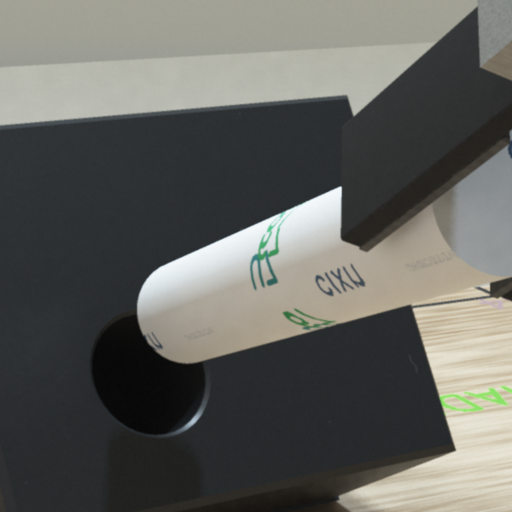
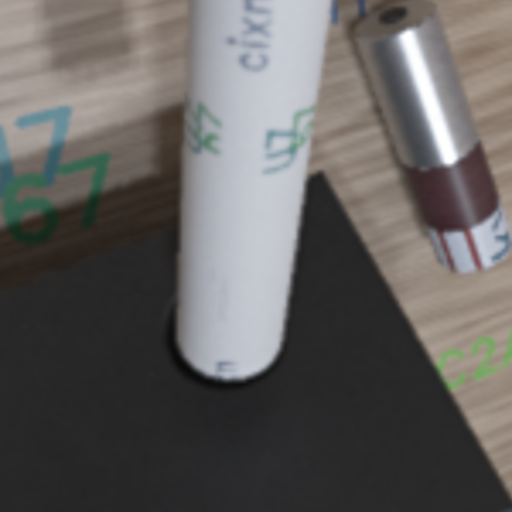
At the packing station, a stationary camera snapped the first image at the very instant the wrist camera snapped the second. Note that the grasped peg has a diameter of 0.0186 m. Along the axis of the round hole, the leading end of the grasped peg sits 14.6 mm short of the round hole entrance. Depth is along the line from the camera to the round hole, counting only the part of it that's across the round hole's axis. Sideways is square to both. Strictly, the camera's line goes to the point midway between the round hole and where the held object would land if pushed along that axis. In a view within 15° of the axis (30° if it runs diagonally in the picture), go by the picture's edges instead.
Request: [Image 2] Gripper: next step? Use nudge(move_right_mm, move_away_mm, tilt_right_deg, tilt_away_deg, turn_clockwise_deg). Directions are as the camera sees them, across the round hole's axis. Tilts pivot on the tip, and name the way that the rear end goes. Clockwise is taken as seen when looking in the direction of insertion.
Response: nudge(-0.8, 7.4, -3, -11, 0)
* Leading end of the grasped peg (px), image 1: (185, 312)
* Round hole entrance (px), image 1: (151, 372)
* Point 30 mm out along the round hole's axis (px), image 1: (225, 325)
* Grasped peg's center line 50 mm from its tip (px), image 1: (306, 269)
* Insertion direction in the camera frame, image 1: [-0.39, 0.29, 0.87]
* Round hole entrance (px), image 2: (225, 327)
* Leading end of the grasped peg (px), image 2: (229, 332)
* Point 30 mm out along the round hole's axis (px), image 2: (224, 253)
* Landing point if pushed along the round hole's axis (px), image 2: (229, 364)
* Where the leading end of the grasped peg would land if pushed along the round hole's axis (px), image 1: (151, 335)
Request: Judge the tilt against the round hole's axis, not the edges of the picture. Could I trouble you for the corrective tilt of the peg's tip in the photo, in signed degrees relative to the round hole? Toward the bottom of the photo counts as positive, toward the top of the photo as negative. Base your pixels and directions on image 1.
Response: +5.8°
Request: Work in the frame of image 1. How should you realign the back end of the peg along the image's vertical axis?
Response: Tilt it up
